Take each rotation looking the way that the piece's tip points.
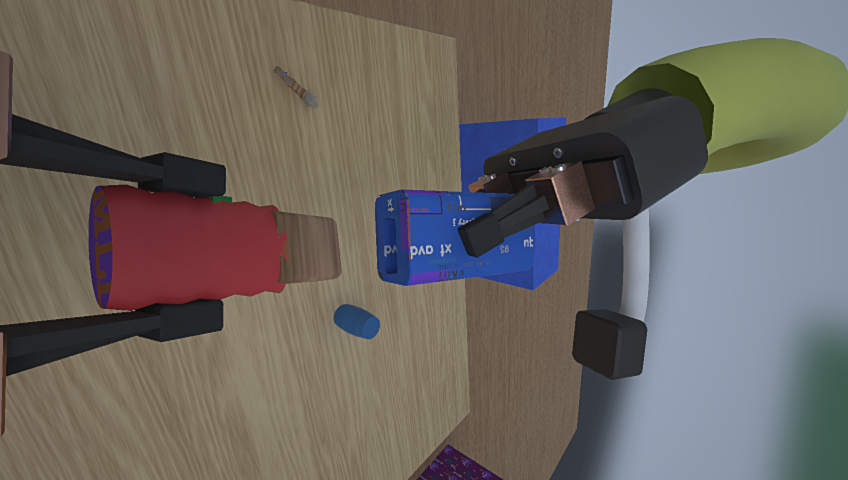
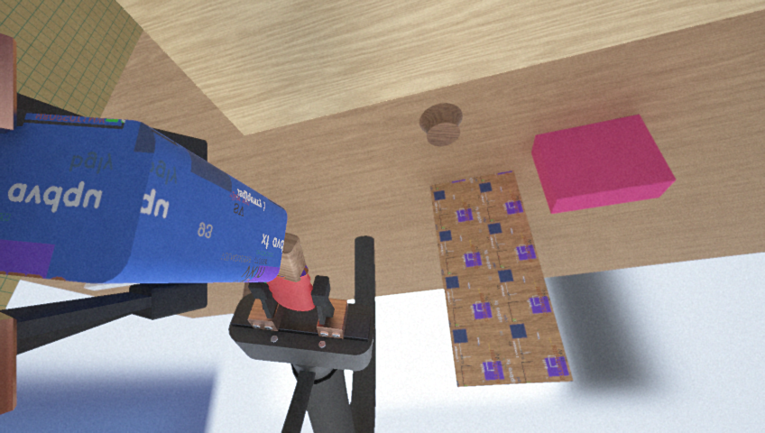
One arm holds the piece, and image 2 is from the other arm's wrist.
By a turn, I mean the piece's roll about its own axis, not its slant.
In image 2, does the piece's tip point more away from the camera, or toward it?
Toward
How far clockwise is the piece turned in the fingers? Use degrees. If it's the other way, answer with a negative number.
-9.1
